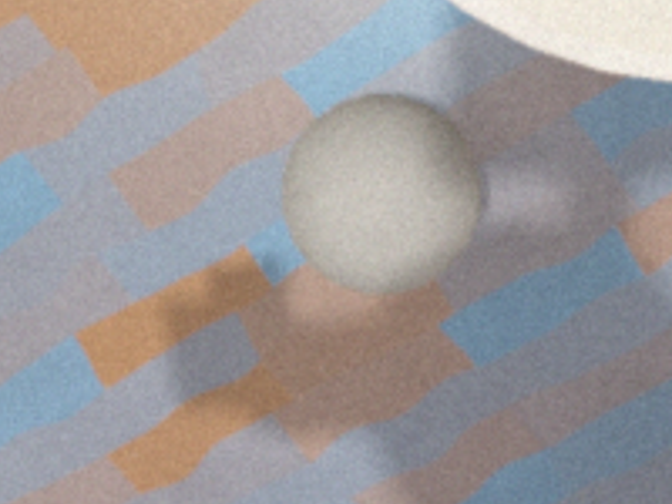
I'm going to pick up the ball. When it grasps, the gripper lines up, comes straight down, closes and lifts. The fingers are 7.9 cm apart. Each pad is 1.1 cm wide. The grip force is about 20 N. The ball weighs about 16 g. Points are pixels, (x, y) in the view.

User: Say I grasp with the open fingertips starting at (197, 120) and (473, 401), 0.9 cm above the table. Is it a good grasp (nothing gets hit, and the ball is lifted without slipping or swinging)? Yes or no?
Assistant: No
